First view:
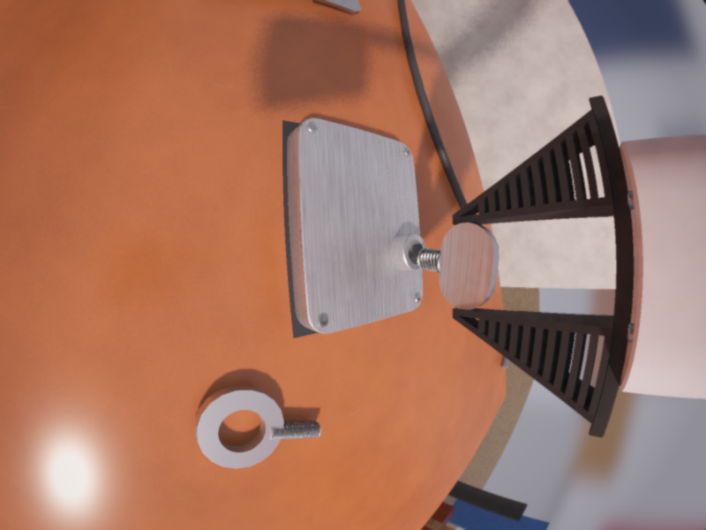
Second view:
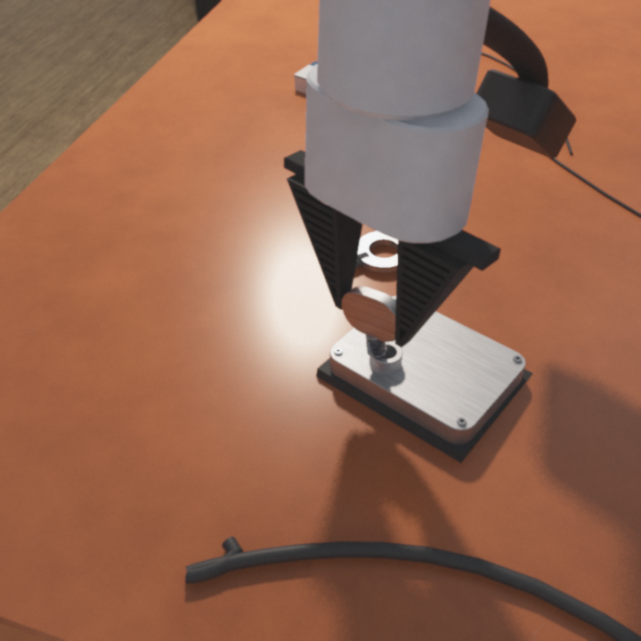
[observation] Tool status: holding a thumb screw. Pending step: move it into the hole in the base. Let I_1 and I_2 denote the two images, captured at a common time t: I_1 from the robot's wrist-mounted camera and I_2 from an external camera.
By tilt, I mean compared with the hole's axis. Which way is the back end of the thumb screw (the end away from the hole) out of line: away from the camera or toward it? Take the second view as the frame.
Away from the camera
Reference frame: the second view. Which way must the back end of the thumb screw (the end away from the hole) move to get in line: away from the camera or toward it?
Toward it
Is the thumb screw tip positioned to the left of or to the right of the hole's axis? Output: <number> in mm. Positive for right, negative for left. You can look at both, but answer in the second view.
-4.8
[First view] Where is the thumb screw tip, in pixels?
x=423, y=258
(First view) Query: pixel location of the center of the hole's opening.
x=415, y=251
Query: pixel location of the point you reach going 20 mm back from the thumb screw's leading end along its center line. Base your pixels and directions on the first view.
x=461, y=265
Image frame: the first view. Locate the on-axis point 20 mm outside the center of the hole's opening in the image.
x=454, y=250
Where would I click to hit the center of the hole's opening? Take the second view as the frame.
x=386, y=351
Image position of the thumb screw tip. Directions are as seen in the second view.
x=376, y=351
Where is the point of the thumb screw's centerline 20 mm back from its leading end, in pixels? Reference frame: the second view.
x=373, y=319
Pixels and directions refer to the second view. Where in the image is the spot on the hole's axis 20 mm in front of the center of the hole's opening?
x=389, y=321
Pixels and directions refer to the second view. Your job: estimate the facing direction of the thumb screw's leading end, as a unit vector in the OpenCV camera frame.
[0.11, 0.80, 0.59]
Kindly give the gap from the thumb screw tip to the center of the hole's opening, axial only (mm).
0.9
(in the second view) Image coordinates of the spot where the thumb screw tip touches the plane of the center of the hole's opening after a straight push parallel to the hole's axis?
x=376, y=353
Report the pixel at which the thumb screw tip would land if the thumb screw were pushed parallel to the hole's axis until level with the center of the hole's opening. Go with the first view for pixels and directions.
x=421, y=258
